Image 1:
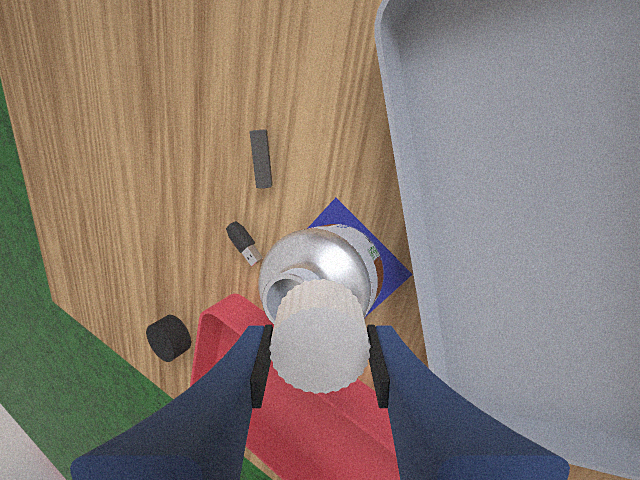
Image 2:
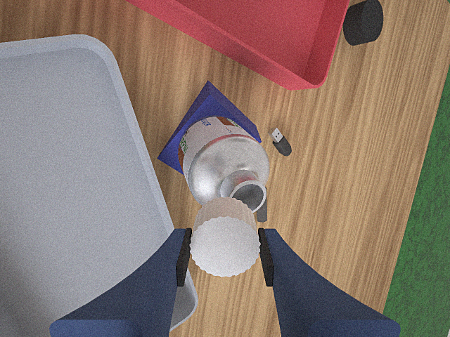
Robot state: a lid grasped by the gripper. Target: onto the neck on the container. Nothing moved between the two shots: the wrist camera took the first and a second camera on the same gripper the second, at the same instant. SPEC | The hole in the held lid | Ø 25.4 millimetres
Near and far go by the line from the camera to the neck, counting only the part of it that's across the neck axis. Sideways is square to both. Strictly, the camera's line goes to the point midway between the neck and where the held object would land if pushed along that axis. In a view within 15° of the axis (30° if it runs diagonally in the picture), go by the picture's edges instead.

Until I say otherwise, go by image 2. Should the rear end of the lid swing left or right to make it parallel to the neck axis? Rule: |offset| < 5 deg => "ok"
right
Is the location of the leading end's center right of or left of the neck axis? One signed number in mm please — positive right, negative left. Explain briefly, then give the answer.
Leading end at (225, 224), neck at (247, 199)
Gap along the axis ≈ 14.8 mm
Pushed straight on, it lands at (216, 206)
Its miss has a component of 30.7 px left
Scale that way ≈ 1.85 px/mm
Offset = 30.7 / 1.85 = 16.6 mm
Answer: -16.6
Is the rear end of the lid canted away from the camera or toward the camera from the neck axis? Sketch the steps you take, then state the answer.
Leading end at (225, 224)
10 mm back along its center line: (225, 235)
If it were straight, that would be at (232, 238)
The difference has a component of 4.9 px toward the camera
At about 1.55 px/mm, that's 4.9 / 1.55 = 3.2 mm
Its rear end leans asin(3.2 / 10) = 19° that way, so its leading end points away from the camera
Answer: toward
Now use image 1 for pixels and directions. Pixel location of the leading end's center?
(319, 318)
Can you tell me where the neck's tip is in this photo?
(288, 303)
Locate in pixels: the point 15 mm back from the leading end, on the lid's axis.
(319, 344)
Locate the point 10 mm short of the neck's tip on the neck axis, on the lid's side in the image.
(277, 310)
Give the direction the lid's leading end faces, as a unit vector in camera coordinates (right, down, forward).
[0.00, -0.30, 0.95]
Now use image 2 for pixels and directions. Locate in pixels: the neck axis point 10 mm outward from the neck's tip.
(255, 210)
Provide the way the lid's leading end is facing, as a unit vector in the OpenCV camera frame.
[0.00, -0.30, 0.95]
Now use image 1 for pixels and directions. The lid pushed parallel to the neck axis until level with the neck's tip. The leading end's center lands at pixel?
(332, 306)
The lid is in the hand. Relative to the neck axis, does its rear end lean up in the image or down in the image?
down
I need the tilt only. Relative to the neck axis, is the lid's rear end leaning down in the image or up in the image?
down
